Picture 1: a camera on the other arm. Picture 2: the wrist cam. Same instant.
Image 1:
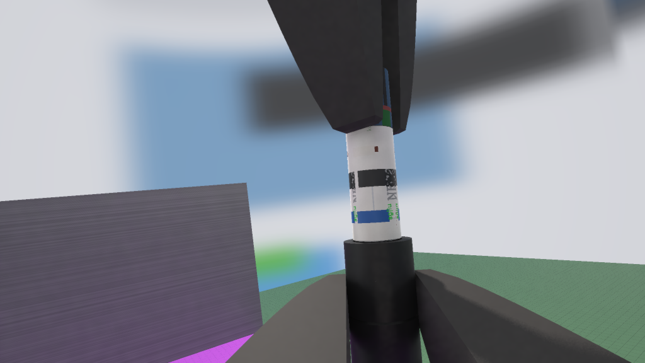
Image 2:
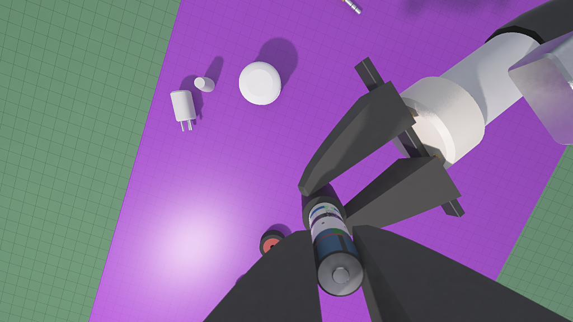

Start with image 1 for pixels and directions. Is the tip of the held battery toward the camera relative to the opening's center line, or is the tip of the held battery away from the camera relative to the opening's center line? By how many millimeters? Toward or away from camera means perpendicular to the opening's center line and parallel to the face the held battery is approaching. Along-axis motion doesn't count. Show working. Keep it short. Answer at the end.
Image 1: leading end at [377, 239], opening at [377, 239]
Image 2: leading end at [324, 217], opening at [324, 217]
Let g be the gap along the axis, d the offset away from image 1's camera, and s the offset to the right in image 1
s ≈ -0.1 mm
In image 1 it looks 0.1 mm out along the axis: 0.99 g + 0.1 d = 0.1
In image 2 it looks 0.1 mm across the axis (right is positive): -0.97 d - 0.23 s = 0.1
Solving: g = 0.1 mm, d = -0.1 mm
=> Toward, 0.1 mm
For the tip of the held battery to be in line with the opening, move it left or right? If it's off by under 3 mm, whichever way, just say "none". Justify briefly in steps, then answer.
Leading end at [377, 239], opening at [377, 239]
Gap along the axis ≈ 0.2 mm
Pushed straight in, it lands at [377, 239]
Its miss has a component of 0.2 px left
Scale that way ≈ 2.64 px/mm
Offset = 0.2 / 2.64 = 0.1 mm
=> none
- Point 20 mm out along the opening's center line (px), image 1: [373, 187]
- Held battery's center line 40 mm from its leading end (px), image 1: [369, 136]
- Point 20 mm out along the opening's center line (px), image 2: [327, 229]
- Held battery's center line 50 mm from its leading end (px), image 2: [335, 255]
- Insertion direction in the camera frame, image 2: [0.01, -0.12, 0.99]
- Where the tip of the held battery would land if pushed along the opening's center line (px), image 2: [324, 217]
